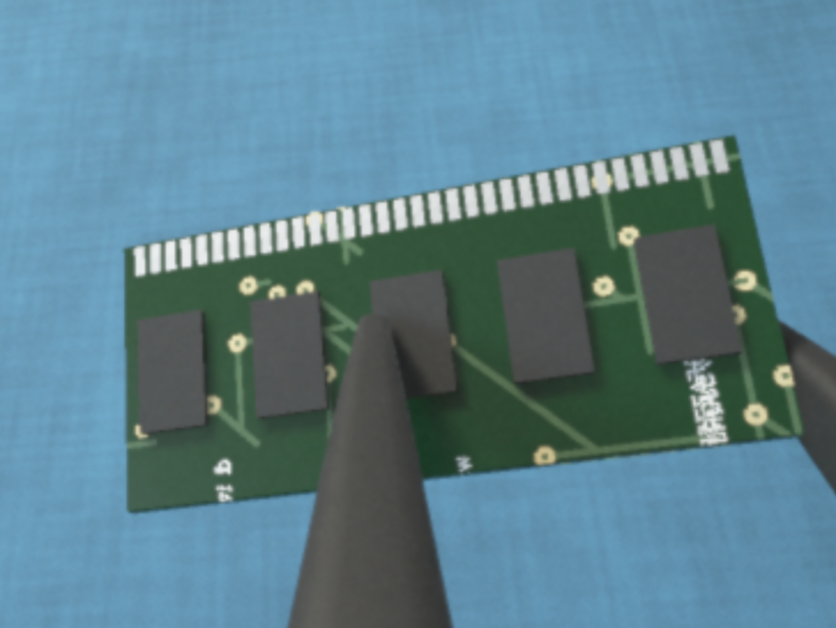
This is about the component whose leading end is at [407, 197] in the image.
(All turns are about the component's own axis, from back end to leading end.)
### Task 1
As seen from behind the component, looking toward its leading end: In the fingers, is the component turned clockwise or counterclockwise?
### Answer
Counterclockwise
